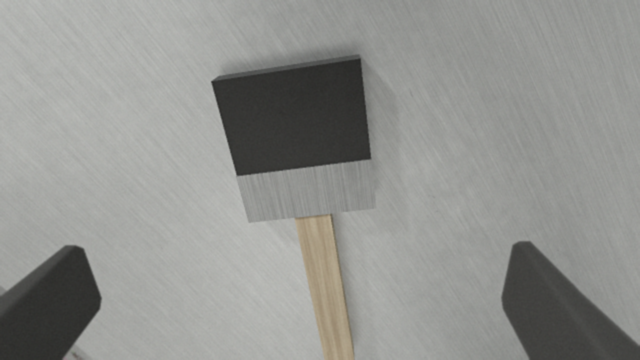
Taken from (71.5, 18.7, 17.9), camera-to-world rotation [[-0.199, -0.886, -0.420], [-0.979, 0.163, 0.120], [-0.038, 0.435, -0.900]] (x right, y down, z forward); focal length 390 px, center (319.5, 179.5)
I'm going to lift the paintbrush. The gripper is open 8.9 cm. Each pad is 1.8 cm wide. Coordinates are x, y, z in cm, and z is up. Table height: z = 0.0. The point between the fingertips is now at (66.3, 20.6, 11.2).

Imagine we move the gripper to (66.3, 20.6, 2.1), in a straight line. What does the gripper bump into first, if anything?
Nothing

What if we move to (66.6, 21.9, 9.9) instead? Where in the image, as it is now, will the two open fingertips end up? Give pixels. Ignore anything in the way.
(68, 236) and (426, 232)

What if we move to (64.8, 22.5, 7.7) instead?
(121, 247) and (398, 244)
